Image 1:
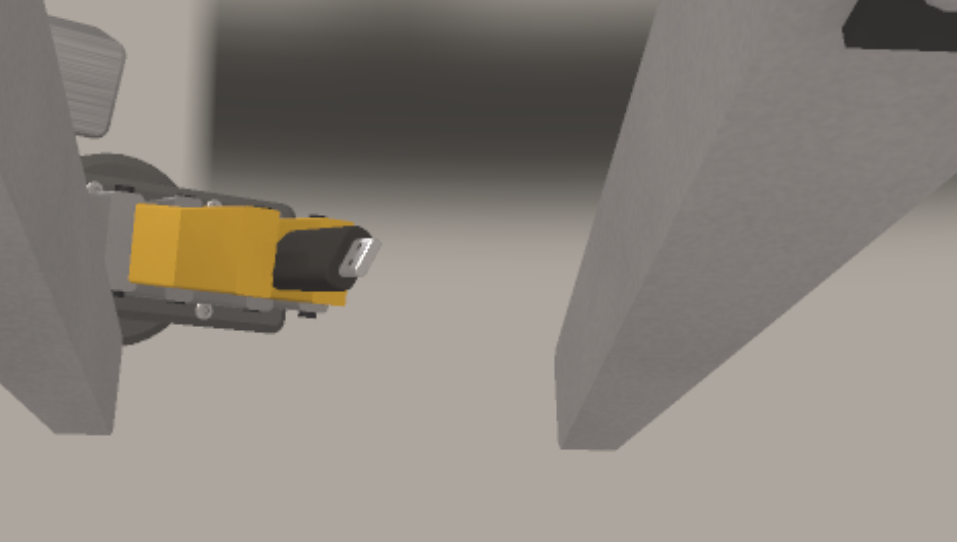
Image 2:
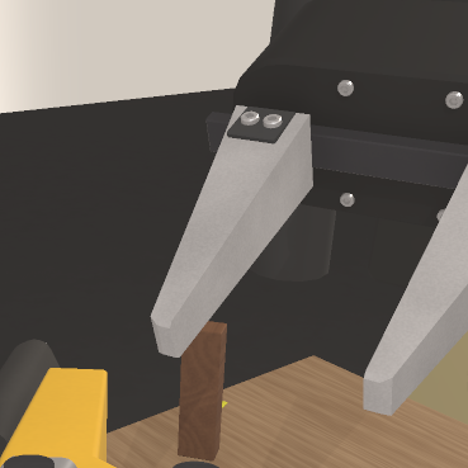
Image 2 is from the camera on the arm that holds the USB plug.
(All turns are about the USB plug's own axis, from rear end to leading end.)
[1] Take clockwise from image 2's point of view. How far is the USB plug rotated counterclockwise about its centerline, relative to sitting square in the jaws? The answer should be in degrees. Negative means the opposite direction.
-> 26

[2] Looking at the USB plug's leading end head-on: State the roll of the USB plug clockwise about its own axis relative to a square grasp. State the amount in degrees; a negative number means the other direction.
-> 26
